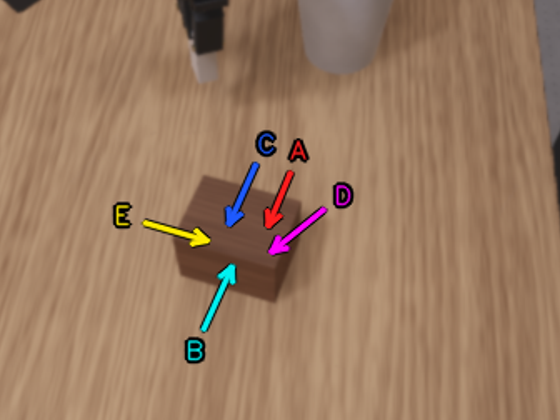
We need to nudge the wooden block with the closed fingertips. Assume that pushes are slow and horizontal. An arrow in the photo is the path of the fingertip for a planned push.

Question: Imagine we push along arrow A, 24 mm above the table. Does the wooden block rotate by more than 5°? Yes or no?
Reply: Yes
